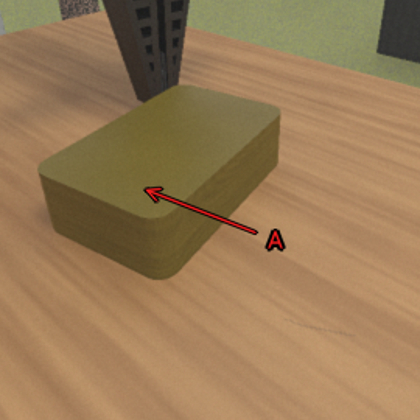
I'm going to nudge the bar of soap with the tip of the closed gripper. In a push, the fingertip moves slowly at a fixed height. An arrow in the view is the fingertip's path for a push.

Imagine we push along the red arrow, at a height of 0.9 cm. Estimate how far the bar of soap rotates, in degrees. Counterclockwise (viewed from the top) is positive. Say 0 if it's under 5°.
-31
